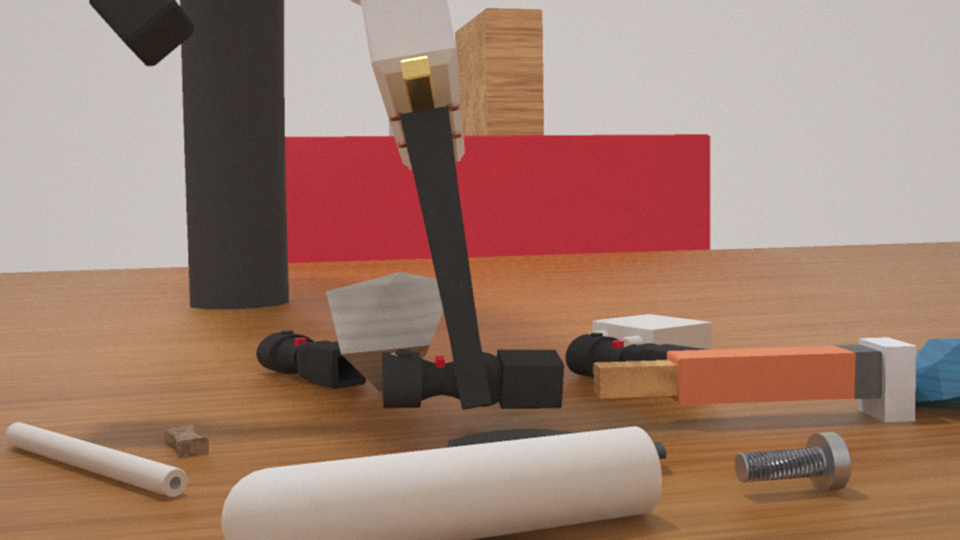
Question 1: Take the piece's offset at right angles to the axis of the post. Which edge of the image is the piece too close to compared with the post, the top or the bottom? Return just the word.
top
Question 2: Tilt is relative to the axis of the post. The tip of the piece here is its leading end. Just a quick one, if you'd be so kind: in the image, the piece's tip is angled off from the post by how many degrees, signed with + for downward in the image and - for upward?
+1.5°
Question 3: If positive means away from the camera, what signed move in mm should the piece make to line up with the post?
-4.8 mm
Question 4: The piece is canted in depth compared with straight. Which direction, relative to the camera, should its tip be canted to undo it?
Toward the camera
